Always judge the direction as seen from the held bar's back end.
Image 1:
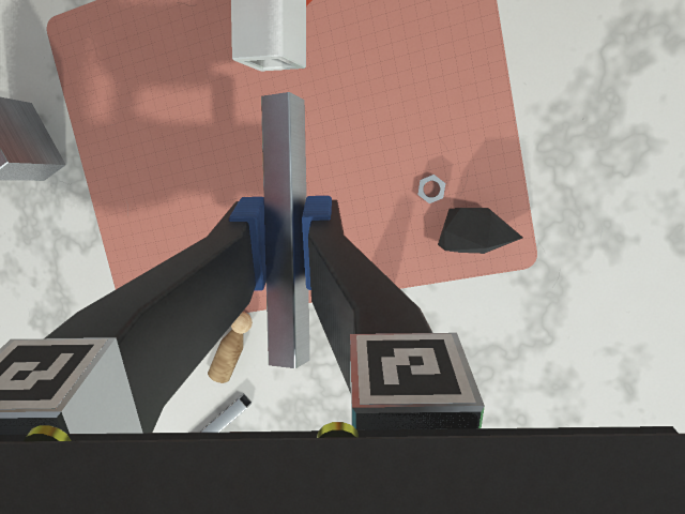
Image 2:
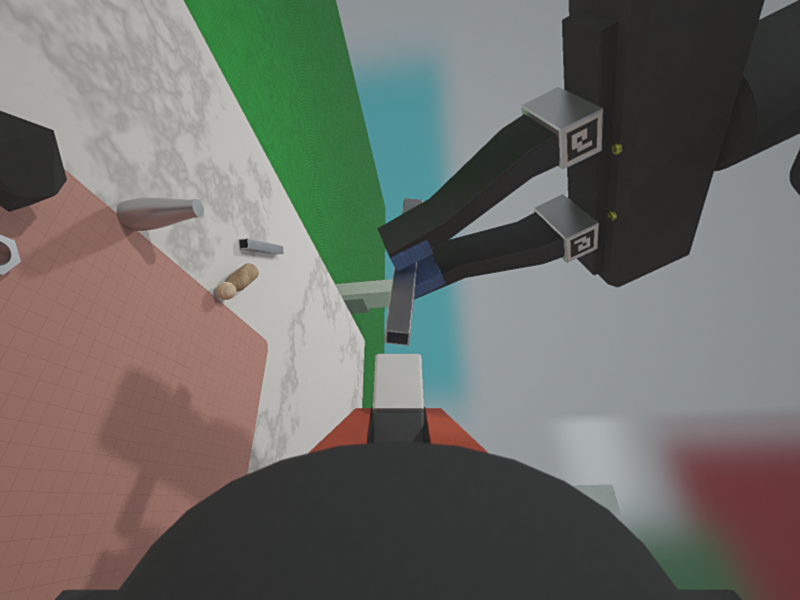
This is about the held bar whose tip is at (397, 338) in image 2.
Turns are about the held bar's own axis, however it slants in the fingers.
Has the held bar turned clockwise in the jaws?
no
